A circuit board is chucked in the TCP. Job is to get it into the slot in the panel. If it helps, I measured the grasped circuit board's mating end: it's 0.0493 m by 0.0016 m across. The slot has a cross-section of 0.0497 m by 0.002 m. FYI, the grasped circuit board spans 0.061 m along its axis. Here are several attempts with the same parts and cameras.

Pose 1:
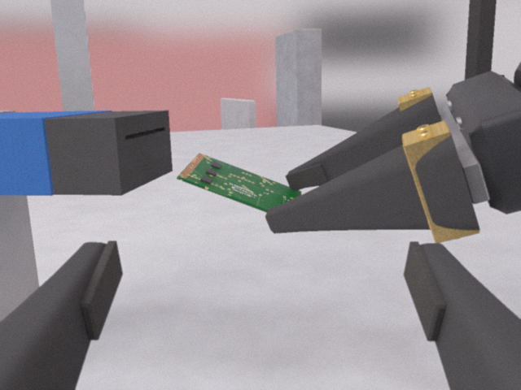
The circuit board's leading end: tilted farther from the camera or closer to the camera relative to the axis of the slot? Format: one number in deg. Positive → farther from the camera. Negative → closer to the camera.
-10
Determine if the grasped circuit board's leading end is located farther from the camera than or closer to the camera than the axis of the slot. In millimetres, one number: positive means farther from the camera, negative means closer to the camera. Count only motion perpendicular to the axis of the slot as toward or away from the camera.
1.1
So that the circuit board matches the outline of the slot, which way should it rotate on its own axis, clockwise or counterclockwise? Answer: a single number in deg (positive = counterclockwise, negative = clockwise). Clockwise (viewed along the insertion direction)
-4
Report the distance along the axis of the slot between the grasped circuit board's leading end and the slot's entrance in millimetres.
21.5 mm

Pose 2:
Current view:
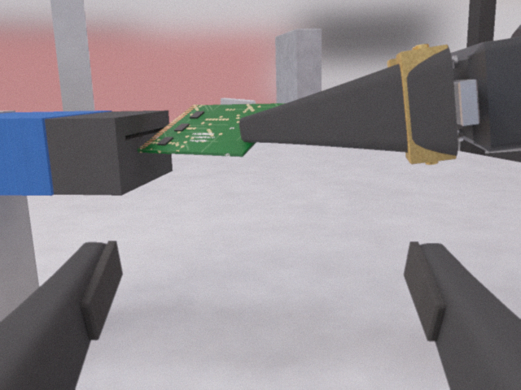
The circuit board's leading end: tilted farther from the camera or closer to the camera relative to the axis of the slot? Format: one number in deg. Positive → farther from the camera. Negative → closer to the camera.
20
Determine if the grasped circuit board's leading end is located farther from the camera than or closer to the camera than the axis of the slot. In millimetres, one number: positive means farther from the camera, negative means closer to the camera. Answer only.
5.8
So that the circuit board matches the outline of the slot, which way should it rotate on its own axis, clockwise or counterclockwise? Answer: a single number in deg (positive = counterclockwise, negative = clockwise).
-23
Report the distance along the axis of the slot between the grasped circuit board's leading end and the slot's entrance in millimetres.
8.5 mm

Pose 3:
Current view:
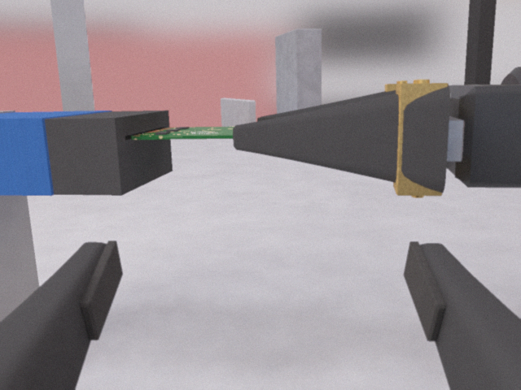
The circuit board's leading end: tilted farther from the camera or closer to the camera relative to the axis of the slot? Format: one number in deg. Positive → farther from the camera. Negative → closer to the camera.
0
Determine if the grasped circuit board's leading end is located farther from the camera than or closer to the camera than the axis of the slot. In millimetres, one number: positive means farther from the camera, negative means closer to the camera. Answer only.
0.0
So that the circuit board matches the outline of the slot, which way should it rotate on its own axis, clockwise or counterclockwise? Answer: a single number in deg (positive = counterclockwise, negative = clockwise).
0
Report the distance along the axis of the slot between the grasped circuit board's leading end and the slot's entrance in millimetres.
2.5 mm
